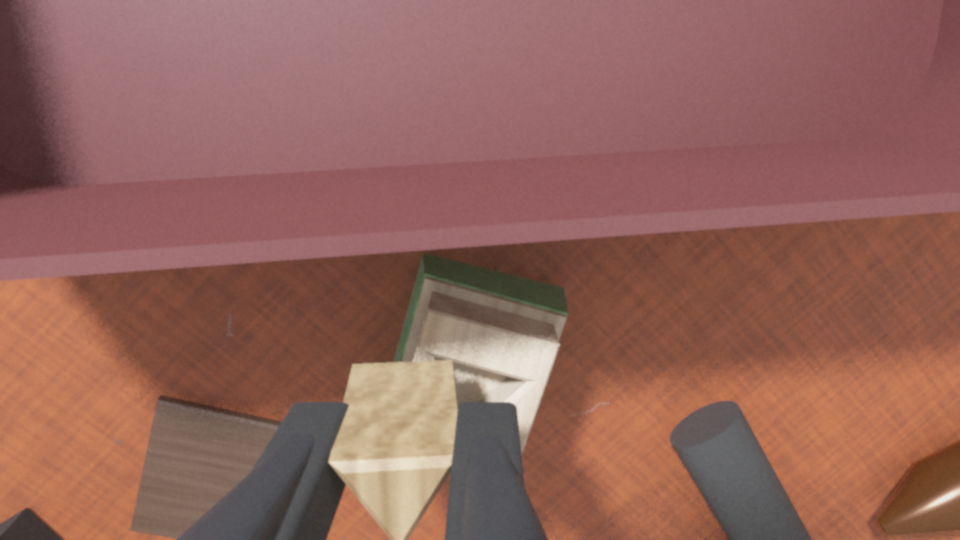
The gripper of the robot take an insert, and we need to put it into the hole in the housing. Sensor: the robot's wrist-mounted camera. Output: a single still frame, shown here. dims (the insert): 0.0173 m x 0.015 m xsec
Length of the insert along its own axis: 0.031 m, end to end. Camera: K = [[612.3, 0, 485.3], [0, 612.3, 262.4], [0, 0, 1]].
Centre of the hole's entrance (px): [472, 396]
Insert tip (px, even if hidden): [403, 384]
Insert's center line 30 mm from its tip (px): [397, 492]
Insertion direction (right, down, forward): [0.00, -0.26, 0.97]
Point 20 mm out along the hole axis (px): [470, 457]
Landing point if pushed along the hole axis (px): [405, 380]
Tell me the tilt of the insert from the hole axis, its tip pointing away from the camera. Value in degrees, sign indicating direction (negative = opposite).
-1
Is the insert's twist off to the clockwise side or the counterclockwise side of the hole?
counterclockwise
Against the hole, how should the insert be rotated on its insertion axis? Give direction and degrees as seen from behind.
Clockwise 16°
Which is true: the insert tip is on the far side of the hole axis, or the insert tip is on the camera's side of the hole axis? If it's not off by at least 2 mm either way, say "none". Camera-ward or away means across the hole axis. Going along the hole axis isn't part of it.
none
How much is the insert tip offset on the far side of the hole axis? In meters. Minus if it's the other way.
-0.001
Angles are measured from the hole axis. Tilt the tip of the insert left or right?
Right
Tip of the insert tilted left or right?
Left
